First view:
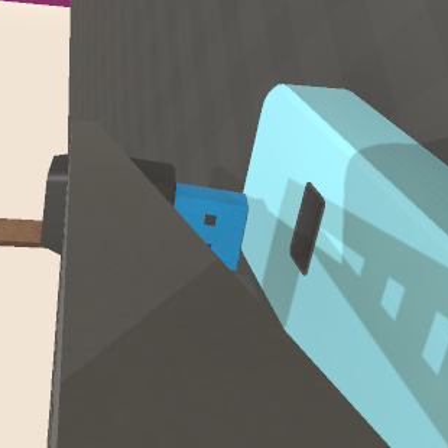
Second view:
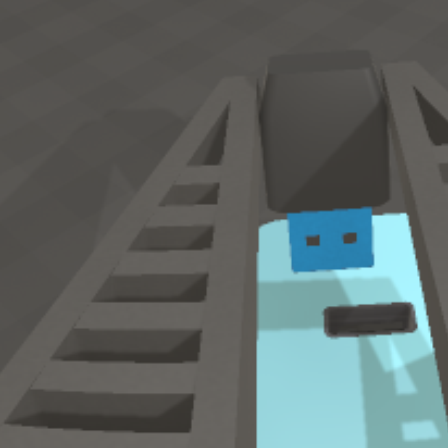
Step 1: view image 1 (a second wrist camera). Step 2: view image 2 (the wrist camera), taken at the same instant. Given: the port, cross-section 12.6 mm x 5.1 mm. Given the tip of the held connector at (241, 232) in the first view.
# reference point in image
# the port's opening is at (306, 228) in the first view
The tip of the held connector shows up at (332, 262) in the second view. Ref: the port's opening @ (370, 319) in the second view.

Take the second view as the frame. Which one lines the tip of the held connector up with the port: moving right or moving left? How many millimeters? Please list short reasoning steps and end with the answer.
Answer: Tip at (332, 262), port at (370, 319)
Gap along the axis ≈ 7.5 mm
Pushed straight in, it lands at (333, 294)
Its miss has a component of 37.0 px left
Scale that way ≈ 6.6 px/mm
Offset = 37.0 / 6.6 = 5.6 mm
So: right, 5.6 mm

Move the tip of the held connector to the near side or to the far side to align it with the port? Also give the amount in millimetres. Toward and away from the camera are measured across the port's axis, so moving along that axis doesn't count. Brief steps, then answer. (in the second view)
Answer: The second view: tip at (332, 262), port at (370, 319)
The first view: tip at (241, 232), port at (306, 228)
Let g be the gap along the axis, d the offset away from the second view's camera, and s the offset to the right in the second view
s ≈ -5.6 mm
In the second view it looks 8.7 mm out along the axis: 0.62 g + 0.78 d + 0.03 s = 8.7
In the first view it looks 10.2 mm out along the axis: 0.88 g + 0.37 d - 0.29 s = 10.2
Solving: g = 7.5 mm, d = 5.4 mm
So: near side, 5.4 mm

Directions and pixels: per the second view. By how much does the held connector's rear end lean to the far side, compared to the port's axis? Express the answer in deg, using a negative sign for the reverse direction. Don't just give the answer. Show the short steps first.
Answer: If it were straight, the held connector would be seen about 43° from end-on
It's seen about 56° from end-on
Its rear end leans 56 - 43 = 13° to the far side, so its tip points to the near side
So: +13

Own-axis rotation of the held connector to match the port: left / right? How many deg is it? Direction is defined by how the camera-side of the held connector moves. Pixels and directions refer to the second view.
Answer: left, 1 degree
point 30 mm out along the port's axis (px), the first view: (118, 218)
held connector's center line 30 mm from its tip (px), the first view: (63, 202)
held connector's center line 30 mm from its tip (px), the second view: (321, 80)
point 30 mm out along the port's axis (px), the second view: (373, 175)
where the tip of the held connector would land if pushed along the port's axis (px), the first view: (284, 234)

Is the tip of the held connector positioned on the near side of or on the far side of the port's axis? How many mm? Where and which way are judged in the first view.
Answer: far side, 7.7 mm

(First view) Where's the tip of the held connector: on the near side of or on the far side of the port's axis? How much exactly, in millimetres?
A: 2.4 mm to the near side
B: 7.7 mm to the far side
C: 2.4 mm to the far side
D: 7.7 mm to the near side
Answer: B

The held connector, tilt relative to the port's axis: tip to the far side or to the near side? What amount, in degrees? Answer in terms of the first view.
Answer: near side, 12 degrees
